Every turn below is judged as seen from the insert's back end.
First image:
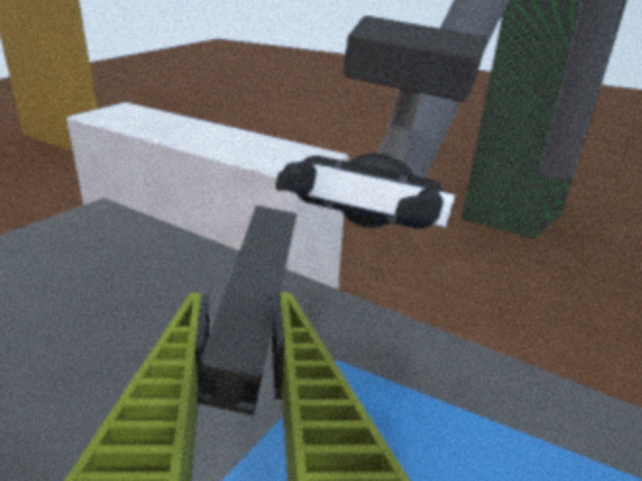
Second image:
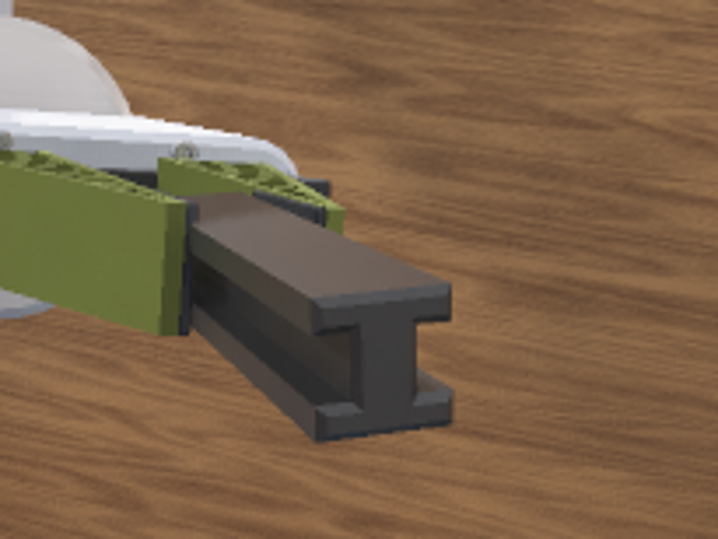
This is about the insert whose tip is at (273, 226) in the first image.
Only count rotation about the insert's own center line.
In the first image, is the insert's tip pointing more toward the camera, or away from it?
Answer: away
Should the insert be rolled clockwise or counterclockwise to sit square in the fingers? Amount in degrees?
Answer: counterclockwise, 7.9°
